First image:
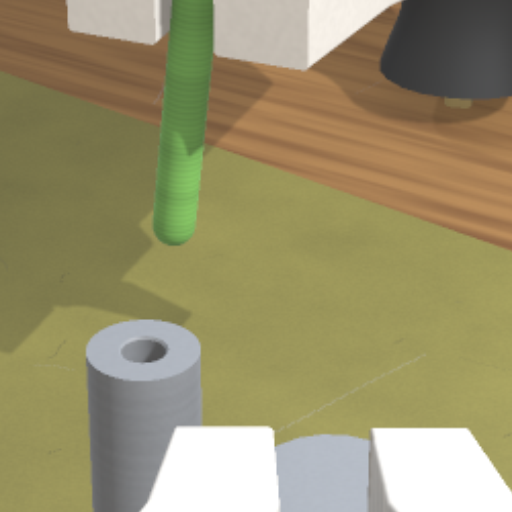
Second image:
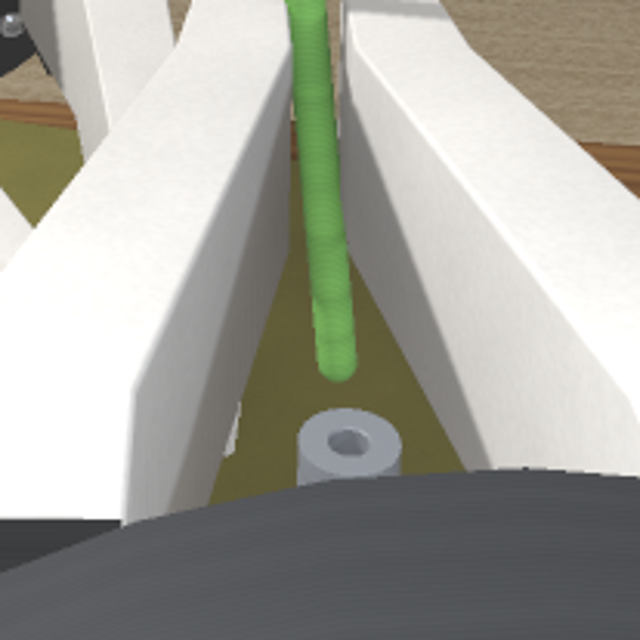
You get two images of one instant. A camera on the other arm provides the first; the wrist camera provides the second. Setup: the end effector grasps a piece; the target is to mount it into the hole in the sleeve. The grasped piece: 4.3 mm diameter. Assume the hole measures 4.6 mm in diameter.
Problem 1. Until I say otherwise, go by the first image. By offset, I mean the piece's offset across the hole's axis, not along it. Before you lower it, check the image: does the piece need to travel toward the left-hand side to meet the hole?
Yes
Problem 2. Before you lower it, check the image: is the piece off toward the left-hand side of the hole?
No
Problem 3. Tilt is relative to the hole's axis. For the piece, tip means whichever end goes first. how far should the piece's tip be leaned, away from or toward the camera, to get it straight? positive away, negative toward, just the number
-2°
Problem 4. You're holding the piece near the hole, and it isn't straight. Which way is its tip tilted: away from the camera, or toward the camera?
away
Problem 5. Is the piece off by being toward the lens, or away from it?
Away from the lens, 2.3 mm.
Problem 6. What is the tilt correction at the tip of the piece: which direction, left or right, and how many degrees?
Right, 5°
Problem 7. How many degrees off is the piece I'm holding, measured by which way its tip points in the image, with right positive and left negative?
-5°
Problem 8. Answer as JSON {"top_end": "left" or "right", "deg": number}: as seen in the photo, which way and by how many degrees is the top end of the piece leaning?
{"top_end": "right", "deg": 5}
